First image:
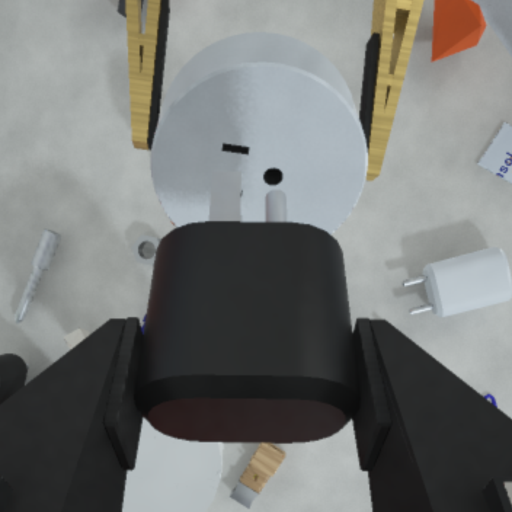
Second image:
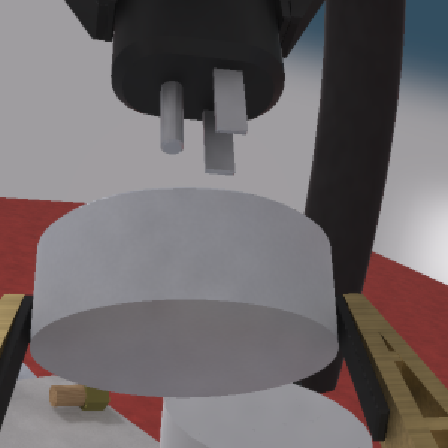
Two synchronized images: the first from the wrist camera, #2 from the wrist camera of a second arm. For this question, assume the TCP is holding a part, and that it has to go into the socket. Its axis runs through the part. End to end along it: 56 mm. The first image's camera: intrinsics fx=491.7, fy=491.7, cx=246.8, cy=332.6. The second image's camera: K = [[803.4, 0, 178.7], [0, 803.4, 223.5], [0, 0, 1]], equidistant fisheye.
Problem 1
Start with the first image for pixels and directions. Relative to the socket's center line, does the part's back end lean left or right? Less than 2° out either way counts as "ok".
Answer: ok
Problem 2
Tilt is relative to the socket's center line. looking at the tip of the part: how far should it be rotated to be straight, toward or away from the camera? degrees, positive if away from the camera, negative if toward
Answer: +9°
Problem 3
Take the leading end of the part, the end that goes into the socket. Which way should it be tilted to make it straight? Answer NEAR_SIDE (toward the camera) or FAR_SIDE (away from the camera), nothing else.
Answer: FAR_SIDE
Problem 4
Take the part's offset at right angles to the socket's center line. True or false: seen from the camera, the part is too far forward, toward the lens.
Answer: True
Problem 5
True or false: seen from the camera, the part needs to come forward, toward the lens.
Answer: False
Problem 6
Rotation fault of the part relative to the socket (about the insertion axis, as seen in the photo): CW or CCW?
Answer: CCW
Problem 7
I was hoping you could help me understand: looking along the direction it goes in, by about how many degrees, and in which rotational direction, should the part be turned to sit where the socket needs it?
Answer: 8° clockwise
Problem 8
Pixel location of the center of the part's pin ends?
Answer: [250, 195]
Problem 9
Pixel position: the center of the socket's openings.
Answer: [251, 173]
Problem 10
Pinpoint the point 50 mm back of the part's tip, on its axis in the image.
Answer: [247, 393]
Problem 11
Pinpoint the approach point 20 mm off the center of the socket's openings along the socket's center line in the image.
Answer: [251, 218]
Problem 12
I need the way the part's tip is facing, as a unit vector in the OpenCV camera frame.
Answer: [0.01, -0.84, 0.54]
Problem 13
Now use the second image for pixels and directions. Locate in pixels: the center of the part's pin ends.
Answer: [201, 151]
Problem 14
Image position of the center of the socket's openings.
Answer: [194, 256]
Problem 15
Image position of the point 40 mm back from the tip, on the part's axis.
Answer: [196, 25]
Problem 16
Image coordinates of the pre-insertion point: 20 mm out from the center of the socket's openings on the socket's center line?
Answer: [193, 169]
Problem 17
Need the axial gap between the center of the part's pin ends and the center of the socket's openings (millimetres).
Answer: 20.5 mm
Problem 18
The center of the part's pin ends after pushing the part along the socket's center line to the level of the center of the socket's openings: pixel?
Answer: [202, 242]
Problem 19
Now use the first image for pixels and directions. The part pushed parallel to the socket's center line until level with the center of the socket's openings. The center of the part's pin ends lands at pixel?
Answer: [250, 151]
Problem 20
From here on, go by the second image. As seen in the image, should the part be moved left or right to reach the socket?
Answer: Left
